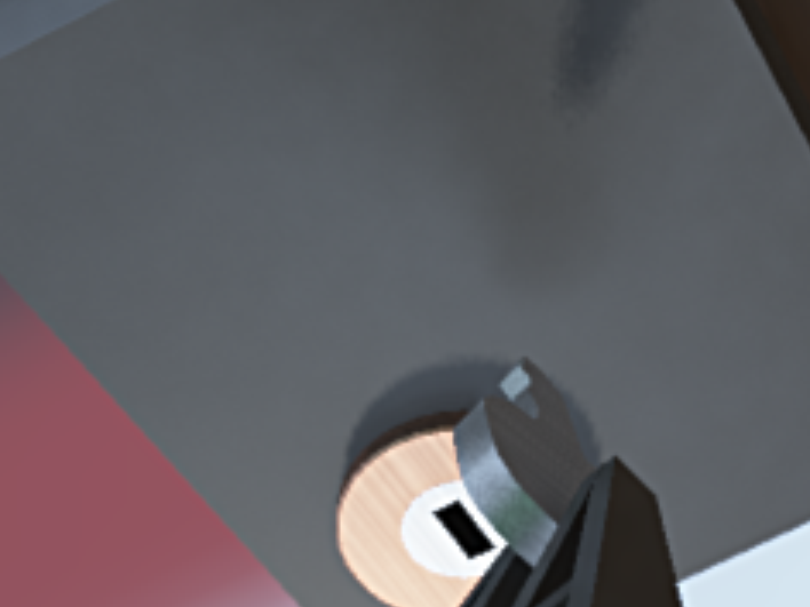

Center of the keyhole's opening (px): (464, 530)
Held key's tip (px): (522, 371)
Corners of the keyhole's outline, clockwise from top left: (430, 511), (458, 498), (497, 547), (469, 560)
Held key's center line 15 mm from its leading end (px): (543, 438)
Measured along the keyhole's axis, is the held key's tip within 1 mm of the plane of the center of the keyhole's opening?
No
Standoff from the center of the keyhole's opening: 8.0 mm
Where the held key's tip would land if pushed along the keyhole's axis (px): (523, 328)
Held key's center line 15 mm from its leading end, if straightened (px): (521, 461)
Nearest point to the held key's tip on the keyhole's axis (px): (461, 577)
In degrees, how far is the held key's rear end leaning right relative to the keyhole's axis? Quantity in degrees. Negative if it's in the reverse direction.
7
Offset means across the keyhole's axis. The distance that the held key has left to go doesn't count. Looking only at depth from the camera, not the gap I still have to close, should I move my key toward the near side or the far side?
Toward the far side.
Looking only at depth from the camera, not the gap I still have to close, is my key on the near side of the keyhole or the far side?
It's on the near side.
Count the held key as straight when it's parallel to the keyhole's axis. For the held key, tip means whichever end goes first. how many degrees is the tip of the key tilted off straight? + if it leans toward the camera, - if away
-9°
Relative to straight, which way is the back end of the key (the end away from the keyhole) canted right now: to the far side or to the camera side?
Camera side
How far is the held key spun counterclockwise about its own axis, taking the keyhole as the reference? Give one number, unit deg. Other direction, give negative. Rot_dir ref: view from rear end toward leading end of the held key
16
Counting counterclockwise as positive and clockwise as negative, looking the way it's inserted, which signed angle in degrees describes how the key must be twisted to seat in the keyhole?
-16°
